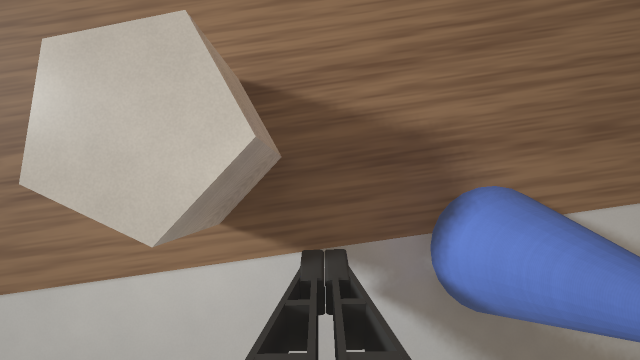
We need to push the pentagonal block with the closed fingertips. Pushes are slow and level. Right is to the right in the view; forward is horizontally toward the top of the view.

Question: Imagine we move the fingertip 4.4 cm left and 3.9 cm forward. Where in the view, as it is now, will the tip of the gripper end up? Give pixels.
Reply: (214, 167)

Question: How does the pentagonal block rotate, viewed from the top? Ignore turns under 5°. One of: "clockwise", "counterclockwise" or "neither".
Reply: neither

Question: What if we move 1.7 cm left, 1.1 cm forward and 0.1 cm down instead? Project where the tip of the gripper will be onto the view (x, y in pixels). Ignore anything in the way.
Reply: (281, 238)
